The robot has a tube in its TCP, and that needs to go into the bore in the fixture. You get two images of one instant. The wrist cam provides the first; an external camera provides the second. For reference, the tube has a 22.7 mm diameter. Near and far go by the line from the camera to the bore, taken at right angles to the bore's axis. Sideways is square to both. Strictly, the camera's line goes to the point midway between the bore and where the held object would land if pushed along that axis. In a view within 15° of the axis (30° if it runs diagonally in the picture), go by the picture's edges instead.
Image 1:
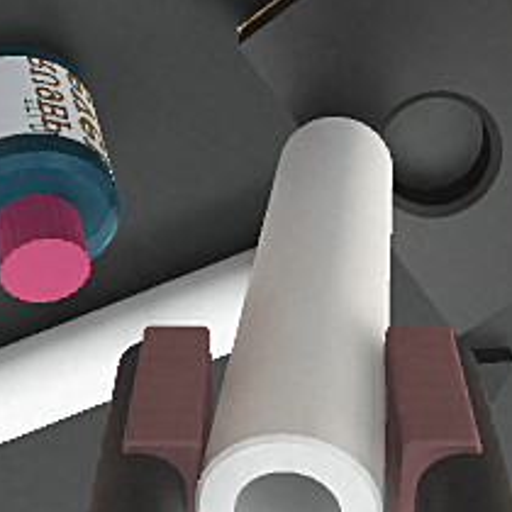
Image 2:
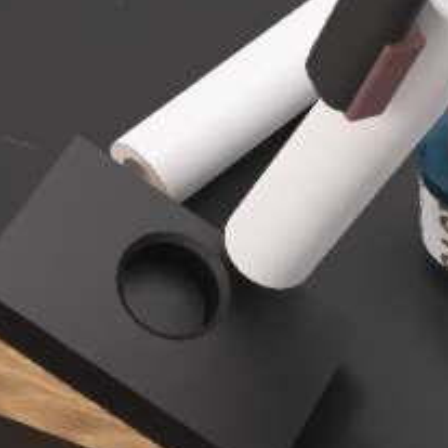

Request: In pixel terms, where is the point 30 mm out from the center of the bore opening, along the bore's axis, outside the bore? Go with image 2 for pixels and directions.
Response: (216, 230)
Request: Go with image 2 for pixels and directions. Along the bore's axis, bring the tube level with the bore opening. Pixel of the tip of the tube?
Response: (254, 264)
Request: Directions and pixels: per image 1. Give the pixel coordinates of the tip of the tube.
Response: (335, 170)
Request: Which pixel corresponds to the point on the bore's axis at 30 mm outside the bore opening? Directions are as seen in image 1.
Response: (457, 207)
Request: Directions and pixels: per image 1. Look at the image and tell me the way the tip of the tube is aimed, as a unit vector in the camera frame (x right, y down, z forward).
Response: [0.10, -0.51, 0.85]
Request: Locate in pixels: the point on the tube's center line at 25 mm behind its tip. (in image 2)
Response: (313, 190)
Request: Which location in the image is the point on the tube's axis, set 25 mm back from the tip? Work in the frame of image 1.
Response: (327, 226)
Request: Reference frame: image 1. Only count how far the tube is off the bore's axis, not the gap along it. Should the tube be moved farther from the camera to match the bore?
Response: Yes
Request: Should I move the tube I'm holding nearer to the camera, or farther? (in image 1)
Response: I should move it farther.
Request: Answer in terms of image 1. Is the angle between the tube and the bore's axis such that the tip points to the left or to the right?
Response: Right
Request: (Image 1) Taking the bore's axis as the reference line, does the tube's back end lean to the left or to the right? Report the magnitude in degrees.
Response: Left, 6.8 degrees
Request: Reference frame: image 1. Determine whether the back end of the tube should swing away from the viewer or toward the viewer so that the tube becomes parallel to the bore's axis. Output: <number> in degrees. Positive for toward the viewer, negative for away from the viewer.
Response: 2.8
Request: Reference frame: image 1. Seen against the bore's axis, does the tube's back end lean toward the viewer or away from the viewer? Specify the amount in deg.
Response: Away, 2.8 degrees
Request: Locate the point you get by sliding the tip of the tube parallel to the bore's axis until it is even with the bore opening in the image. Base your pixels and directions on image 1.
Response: (333, 154)
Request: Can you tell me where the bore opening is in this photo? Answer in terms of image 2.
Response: (174, 285)
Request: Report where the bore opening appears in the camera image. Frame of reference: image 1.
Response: (436, 156)
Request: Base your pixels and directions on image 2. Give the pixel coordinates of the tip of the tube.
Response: (269, 246)
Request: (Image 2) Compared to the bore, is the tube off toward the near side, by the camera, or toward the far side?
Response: Toward the far side, 18.1 mm.
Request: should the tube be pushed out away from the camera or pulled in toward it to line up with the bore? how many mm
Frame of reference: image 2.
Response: pulled in toward the camera, 18.1 mm
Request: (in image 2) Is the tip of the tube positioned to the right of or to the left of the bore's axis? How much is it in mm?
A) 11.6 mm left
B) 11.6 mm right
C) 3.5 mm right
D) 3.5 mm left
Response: B
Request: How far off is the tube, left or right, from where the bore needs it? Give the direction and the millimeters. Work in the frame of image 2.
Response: 11.6 mm right
